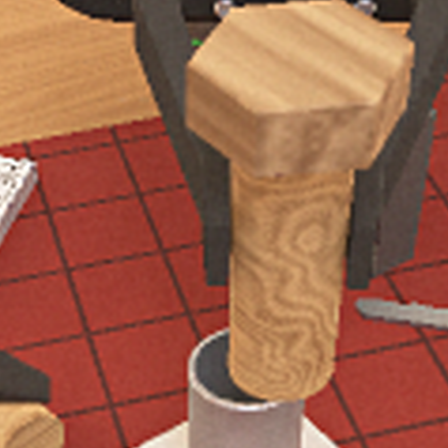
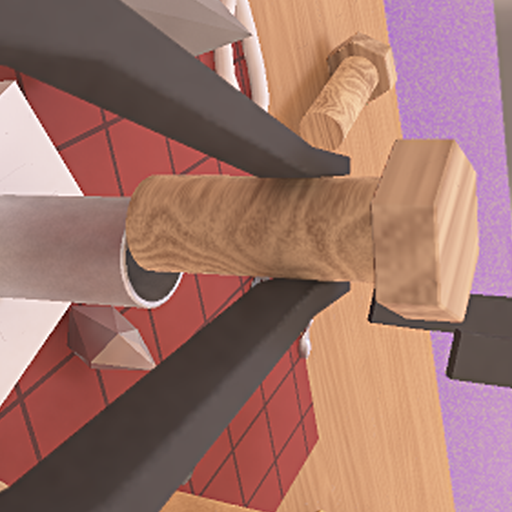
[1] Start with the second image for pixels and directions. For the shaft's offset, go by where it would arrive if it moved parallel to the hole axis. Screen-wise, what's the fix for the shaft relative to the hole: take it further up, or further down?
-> Take it further down on the screen.

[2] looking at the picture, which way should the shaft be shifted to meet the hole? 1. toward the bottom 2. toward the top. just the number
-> 1

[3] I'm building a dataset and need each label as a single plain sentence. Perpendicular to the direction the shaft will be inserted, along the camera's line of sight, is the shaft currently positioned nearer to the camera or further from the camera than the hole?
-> It is positioned nearer to the camera.

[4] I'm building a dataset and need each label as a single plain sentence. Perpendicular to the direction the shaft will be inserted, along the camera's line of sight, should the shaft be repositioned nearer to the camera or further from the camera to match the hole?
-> It should be repositioned further from the camera.

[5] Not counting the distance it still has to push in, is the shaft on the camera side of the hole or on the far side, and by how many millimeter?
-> On the camera side, 1.3 mm.
